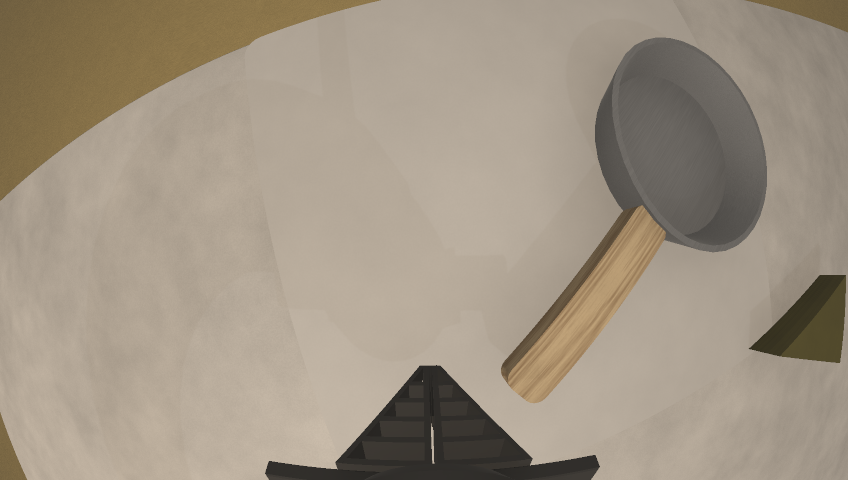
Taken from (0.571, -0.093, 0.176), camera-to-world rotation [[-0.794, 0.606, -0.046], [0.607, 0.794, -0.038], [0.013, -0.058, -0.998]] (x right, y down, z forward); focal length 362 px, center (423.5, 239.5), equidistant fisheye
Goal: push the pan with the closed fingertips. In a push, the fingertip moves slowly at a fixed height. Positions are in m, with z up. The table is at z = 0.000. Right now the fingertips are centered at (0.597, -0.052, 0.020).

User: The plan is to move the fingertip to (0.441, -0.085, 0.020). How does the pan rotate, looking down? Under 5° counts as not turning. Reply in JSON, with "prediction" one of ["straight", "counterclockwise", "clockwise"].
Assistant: {"prediction": "clockwise"}

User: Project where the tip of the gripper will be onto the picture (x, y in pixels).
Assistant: (627, 117)

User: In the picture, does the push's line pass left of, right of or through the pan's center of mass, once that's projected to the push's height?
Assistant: Left of it

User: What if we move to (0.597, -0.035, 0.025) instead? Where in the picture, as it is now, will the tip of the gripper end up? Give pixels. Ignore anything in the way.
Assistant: (453, 401)

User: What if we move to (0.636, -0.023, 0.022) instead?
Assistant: (399, 462)
